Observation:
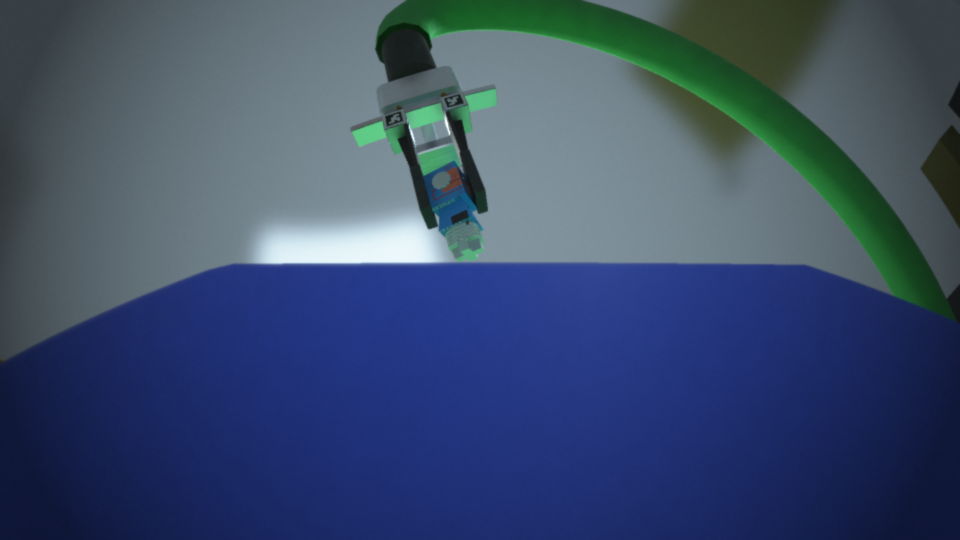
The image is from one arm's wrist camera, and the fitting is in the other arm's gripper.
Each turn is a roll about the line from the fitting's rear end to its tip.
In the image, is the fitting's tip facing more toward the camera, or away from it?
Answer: toward
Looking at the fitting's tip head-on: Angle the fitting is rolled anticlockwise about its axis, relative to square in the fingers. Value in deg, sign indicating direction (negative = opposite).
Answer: 14
